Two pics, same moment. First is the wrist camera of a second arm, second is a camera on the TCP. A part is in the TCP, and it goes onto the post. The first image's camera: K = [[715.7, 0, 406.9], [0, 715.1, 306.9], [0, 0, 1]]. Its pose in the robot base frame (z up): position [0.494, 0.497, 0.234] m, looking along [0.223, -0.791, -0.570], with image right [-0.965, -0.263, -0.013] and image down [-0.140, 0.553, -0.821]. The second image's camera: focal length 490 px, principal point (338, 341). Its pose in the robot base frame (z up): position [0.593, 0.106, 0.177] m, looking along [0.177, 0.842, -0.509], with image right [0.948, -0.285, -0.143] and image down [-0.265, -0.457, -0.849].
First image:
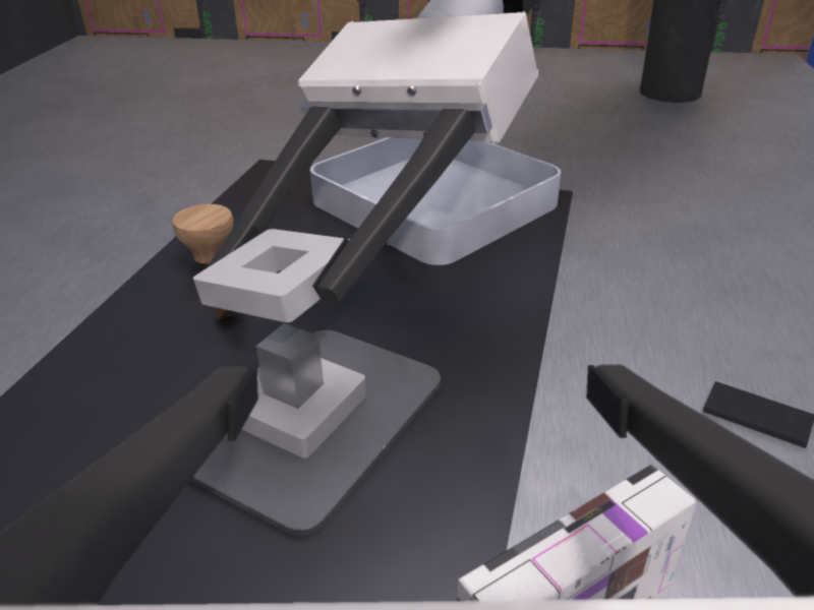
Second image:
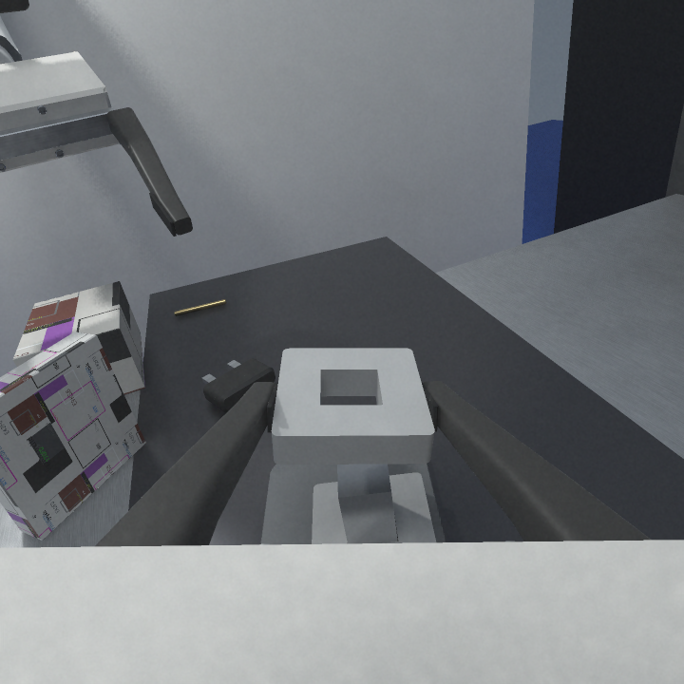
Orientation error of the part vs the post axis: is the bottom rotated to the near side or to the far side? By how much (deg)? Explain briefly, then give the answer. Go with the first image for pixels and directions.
If it were straight, the part would be seen about 58° from end-on
It's seen about 64° from end-on
Its top leans 64 - 58 = 6° to the far side, so its bottom points to the near side
Answer: near side, 6°
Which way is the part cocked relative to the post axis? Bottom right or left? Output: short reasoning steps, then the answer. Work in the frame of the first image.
Bottom at (282, 284)
10 mm back along its center line: (277, 264)
If it were straight, that would be at (279, 265)
The difference has a component of 2.4 px left
At about 2.28 px/mm, that's 2.4 / 2.28 = 1.1 mm
Its top leans asin(1.1 / 10) = 6° that way, so its bottom points right
Answer: right
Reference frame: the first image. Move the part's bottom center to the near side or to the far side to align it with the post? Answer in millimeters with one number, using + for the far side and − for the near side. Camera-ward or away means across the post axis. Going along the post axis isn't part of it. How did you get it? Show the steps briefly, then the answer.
The first image: bottom at (282, 284), post at (287, 340)
The second image: bottom at (349, 413), post at (363, 474)
Let g be the gap along the axis, d the offset away from the first image's camera, and s the offset to the right in the first image
s ≈ 0.9 mm
In the first image it looks 25.7 mm out along the axis: 0.8 g + 0.6 d = 25.7
In the second image it looks 22.8 mm out along the axis: 0.69 g - 0.55 d - 0.46 s = 22.8
Solving: g = 32.9 mm, d = -1.0 mm
Answer: 1.0
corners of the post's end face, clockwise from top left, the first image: (255, 346), (284, 323), (318, 336), (291, 360)
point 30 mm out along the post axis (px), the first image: (280, 288)
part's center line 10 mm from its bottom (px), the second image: (350, 392)
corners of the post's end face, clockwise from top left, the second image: (337, 459), (385, 453), (391, 491), (338, 497)
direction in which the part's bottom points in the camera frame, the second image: [-0.01, 0.86, 0.52]
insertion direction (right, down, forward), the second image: [0.14, 0.85, 0.51]
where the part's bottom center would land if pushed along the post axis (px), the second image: (359, 475)
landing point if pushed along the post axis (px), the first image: (289, 341)
